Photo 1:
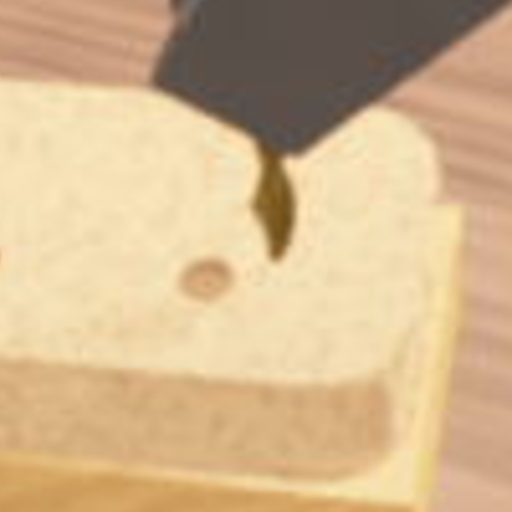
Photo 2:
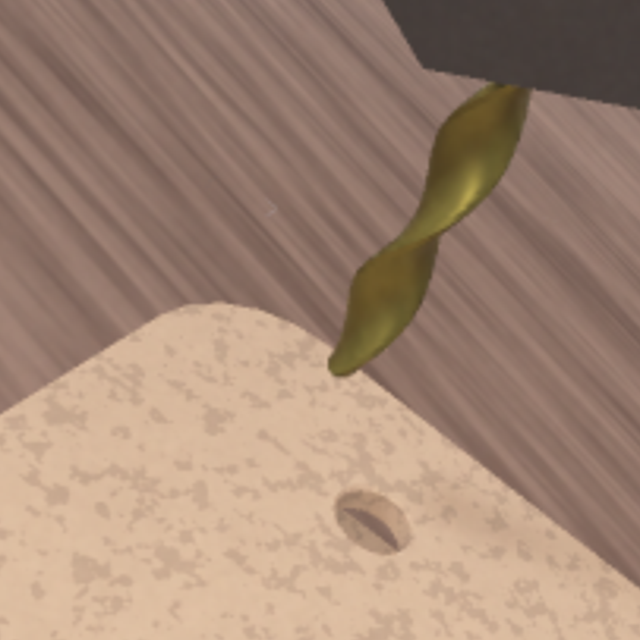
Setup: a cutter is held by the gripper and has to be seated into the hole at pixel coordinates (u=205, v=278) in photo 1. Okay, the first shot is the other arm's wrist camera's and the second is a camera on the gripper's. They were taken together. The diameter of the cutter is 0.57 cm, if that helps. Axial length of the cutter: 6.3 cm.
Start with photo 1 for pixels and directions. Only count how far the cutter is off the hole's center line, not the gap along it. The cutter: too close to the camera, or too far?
Too close
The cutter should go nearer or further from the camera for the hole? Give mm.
Further, 4.8 mm.
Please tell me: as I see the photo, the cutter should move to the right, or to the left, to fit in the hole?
To the left
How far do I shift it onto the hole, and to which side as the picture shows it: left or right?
8.8 mm to the left
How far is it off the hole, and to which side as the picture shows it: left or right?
8.8 mm to the right
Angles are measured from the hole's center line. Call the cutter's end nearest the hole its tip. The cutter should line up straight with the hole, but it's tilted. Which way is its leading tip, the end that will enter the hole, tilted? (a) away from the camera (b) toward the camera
a
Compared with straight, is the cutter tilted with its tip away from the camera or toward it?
It's tilted with its tip away from the camera.
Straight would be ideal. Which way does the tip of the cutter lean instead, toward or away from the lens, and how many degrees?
Away from the lens, 4.5°
